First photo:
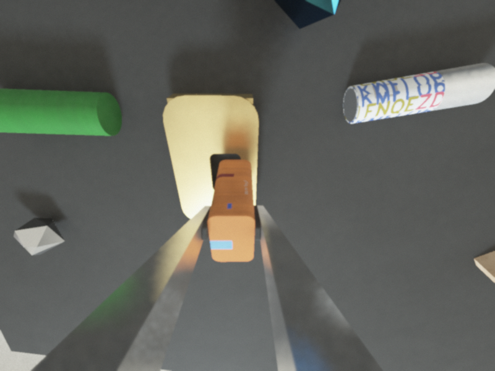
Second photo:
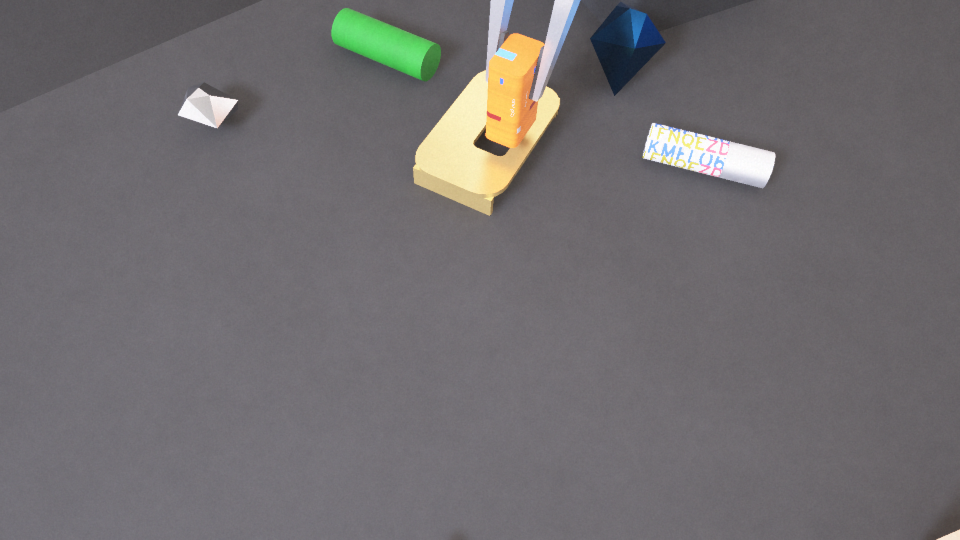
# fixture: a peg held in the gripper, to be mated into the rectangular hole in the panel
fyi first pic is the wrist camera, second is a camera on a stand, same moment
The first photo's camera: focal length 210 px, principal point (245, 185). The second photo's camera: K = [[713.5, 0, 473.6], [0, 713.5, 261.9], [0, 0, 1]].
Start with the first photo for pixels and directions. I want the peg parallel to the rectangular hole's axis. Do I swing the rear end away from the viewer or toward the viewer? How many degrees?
0°

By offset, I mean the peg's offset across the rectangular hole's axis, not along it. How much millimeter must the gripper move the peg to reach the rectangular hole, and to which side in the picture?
6.8 mm to the left

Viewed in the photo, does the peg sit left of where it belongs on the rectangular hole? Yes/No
No
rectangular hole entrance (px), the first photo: (226, 173)
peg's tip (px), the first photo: (235, 180)
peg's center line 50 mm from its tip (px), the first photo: (232, 240)
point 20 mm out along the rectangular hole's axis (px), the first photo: (223, 190)
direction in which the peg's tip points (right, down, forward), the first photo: [-0.01, -0.56, 0.83]
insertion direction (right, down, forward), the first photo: [-0.01, -0.56, 0.83]
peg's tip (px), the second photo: (511, 126)
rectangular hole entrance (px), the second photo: (498, 134)
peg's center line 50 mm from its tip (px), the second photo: (517, 54)
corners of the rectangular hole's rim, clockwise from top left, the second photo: (495, 111), (526, 124), (502, 158), (470, 145)
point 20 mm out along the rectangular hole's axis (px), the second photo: (500, 108)
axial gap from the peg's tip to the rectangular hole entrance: 9.4 mm
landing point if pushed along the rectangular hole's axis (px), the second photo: (510, 138)
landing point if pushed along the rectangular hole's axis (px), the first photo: (236, 173)
